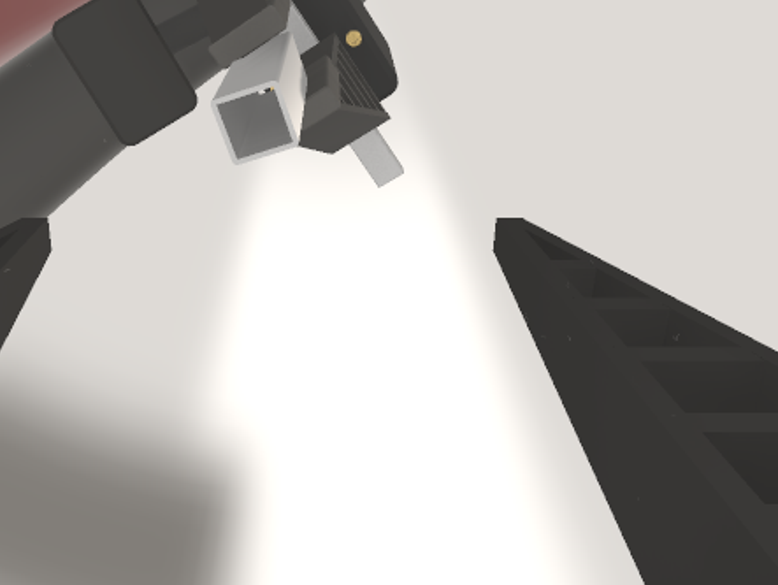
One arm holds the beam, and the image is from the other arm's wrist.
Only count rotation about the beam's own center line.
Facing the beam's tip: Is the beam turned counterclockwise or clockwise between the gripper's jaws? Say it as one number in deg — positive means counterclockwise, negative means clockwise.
-15.2
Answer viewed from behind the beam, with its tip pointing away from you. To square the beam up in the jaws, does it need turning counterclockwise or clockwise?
clockwise
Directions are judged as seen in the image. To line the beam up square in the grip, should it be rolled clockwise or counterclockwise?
counterclockwise
